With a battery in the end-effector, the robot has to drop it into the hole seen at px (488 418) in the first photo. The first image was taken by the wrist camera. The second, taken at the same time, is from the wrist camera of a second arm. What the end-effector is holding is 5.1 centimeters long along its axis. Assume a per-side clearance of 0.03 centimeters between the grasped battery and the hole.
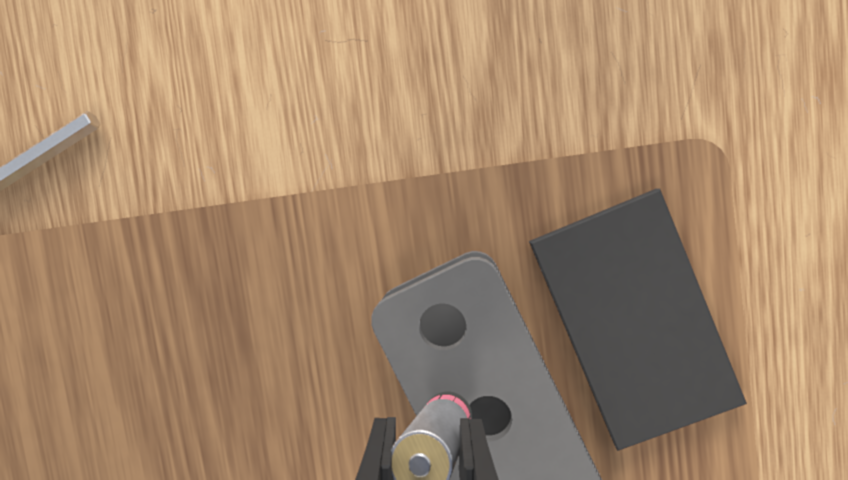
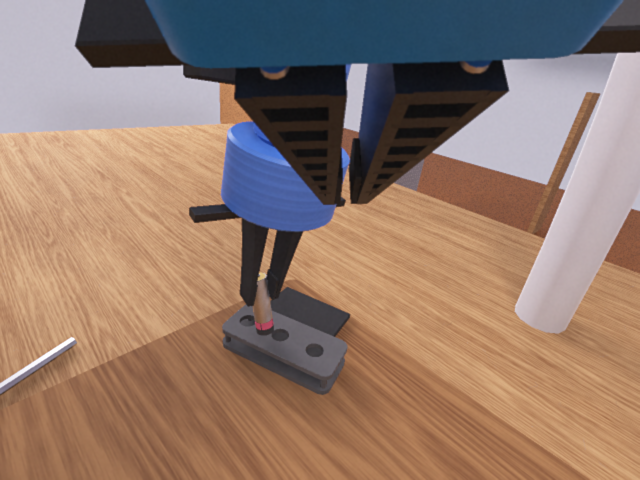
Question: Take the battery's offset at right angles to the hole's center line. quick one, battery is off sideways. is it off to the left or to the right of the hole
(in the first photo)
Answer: to the left

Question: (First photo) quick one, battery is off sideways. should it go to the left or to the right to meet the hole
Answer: to the right

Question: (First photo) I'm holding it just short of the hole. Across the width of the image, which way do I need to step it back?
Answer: To the right.

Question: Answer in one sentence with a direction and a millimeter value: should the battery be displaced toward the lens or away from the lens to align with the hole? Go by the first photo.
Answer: It should be displaced 4 mm away from the lens.

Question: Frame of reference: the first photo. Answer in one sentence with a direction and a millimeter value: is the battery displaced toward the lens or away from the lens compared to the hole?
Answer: It is displaced 4 mm toward the lens.

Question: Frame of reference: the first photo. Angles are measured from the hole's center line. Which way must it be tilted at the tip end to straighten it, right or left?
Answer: left

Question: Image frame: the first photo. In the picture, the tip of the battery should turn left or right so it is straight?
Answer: left

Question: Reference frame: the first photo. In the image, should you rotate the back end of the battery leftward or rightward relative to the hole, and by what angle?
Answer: Rightward, 5°

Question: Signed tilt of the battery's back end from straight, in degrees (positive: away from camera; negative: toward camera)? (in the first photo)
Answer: -10°
